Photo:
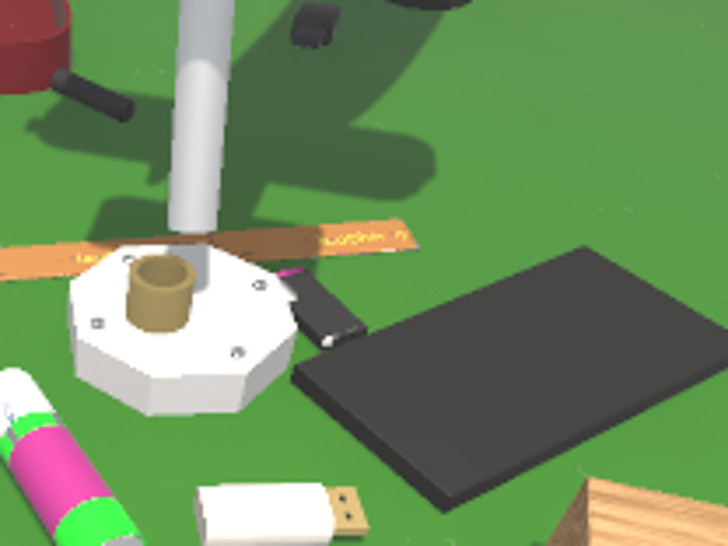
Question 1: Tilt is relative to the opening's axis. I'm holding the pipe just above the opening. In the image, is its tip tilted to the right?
Yes
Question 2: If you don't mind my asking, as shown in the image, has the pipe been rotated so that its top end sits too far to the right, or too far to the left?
Its top end sits 4° too far to the left.
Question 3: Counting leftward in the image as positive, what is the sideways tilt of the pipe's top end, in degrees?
4°
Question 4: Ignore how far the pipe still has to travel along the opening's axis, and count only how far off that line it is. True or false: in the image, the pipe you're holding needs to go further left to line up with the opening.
True
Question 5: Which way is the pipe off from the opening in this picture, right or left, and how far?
Right, 6.5 mm
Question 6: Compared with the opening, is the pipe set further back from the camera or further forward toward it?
Further back
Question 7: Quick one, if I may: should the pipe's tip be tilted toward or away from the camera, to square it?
Away
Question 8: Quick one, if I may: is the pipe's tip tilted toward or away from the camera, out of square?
Toward
